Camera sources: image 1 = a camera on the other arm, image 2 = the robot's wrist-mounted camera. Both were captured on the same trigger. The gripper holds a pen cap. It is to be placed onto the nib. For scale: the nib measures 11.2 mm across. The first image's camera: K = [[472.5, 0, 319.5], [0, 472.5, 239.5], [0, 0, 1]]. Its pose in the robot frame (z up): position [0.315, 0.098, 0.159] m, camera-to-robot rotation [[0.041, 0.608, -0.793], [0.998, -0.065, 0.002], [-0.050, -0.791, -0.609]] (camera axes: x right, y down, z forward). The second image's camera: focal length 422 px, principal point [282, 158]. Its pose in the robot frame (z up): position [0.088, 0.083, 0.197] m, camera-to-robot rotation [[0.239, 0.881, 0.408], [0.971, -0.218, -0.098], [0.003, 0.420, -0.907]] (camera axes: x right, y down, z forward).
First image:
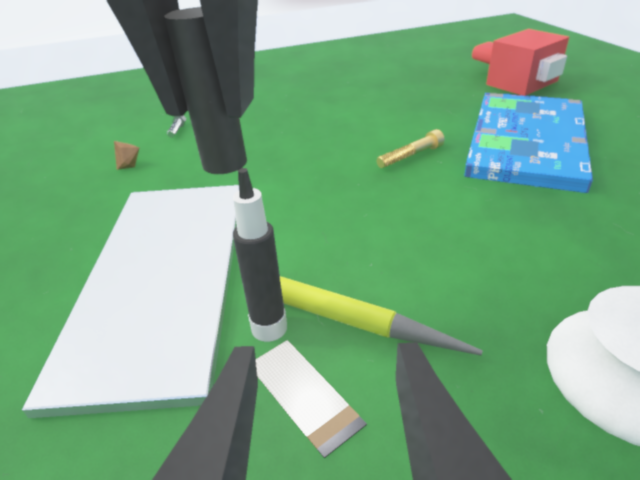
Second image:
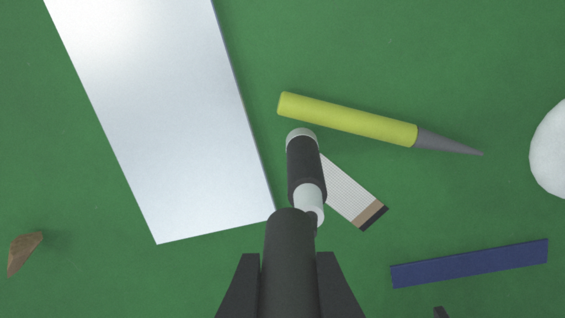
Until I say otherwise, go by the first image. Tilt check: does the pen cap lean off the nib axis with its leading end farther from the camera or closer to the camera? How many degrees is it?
1° closer
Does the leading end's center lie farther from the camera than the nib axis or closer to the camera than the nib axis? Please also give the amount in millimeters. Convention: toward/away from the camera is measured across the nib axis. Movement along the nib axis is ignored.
5.9 mm farther
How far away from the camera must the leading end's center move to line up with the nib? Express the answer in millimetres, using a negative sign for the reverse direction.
-5.9
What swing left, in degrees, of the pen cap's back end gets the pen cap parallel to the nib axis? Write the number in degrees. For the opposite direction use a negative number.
-1
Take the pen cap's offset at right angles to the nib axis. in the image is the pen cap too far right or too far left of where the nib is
too far left
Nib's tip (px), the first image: [242, 170]
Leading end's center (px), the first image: [225, 163]
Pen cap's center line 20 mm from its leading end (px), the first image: [213, 109]
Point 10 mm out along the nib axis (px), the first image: [238, 143]
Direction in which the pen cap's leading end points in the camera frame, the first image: [0.07, 0.79, 0.60]
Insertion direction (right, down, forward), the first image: [0.05, 0.79, 0.61]
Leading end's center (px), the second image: [289, 227]
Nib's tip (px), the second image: [311, 234]
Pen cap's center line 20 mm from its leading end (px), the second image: [289, 266]
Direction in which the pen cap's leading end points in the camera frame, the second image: [0.02, -0.42, 0.91]
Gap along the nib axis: 0.3 mm
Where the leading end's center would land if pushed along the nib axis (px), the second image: [289, 226]
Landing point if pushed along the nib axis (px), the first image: [225, 164]
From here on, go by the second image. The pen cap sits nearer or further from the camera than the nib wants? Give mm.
Nearer, 3.7 mm.
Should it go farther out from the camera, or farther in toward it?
Farther out from the camera, 3.7 mm.
